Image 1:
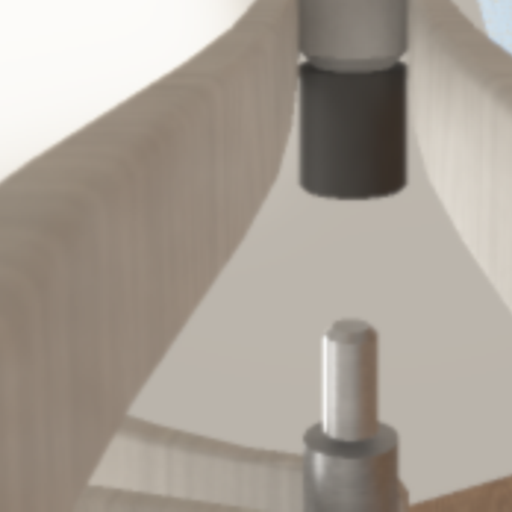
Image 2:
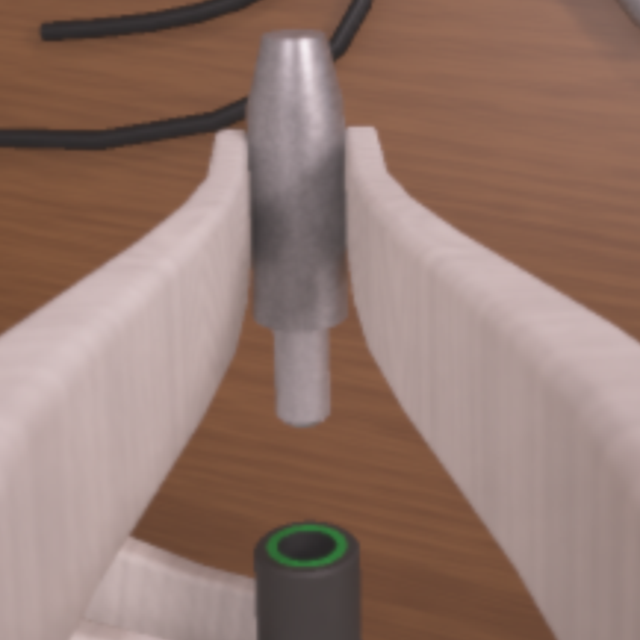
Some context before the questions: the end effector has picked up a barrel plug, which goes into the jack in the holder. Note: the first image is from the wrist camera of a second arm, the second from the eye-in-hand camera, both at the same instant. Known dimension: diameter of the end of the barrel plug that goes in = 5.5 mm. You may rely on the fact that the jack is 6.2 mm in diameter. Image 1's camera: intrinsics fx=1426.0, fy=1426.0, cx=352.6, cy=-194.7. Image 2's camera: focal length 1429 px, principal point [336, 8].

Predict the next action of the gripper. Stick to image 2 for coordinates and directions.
It's lined up and straight, so guide it straight in.
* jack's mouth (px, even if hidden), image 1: [353, 186]
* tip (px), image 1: [350, 325]
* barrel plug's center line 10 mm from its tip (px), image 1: [351, 427]
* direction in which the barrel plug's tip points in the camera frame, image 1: [0.00, -1.00, 0.01]
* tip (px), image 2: [303, 419]
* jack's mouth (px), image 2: [306, 545]
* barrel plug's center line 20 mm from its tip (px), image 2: [298, 226]
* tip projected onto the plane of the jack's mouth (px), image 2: [306, 546]
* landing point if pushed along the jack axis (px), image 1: [350, 186]
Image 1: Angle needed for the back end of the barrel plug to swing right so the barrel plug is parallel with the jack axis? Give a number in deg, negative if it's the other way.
0
